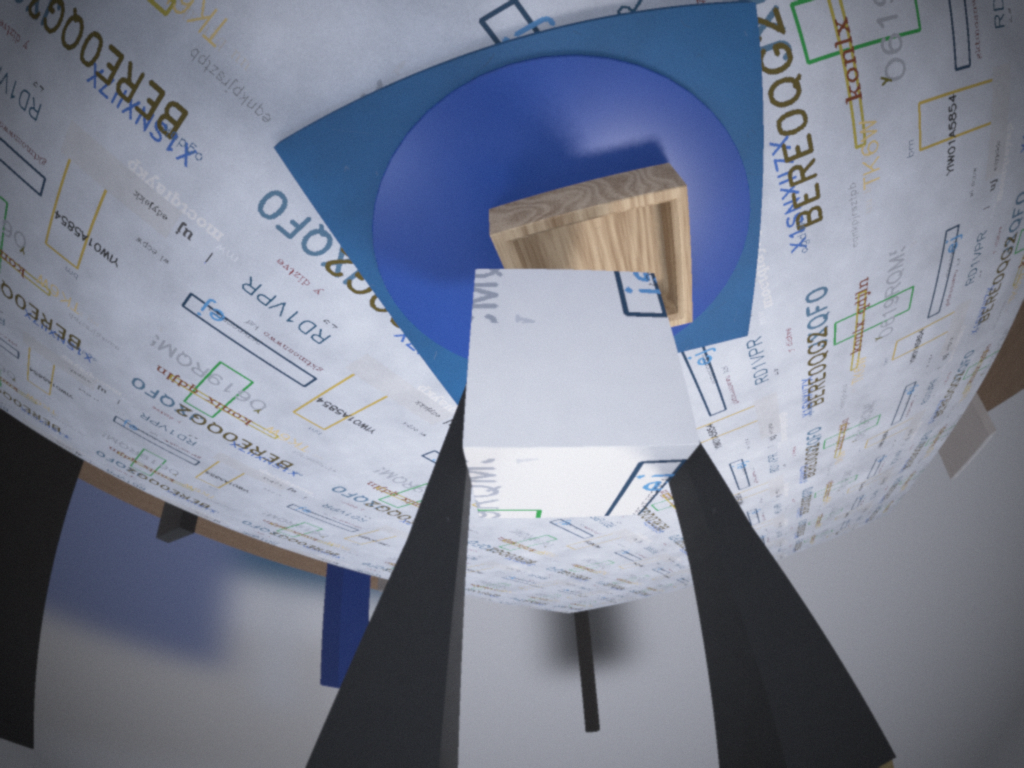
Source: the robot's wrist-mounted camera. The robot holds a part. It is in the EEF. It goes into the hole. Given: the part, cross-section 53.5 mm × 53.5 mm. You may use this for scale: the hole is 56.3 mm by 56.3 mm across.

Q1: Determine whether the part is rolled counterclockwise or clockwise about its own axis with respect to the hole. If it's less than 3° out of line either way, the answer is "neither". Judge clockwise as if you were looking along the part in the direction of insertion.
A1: clockwise
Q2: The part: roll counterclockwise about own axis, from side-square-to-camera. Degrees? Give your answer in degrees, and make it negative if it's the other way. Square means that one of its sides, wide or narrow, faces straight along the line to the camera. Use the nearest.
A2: -8
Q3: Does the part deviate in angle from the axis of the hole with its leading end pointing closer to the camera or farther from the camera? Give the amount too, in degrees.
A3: 2° closer
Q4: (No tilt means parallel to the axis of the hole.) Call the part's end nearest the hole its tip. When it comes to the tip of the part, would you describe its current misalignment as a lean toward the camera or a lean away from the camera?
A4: Toward
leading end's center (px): [559, 328]
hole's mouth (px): [606, 282]
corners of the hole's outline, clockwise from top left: [512, 244], [672, 204], [679, 316], [552, 347]
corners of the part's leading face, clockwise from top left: [475, 268], [654, 272], [620, 374], [484, 373]
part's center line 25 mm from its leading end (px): [564, 390]
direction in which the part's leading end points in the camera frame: [0.00, -0.83, 0.56]
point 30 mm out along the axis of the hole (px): [624, 341]
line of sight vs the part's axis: 49°
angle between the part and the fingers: 18°
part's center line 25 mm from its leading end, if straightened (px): [570, 387]
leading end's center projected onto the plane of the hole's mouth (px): [551, 287]
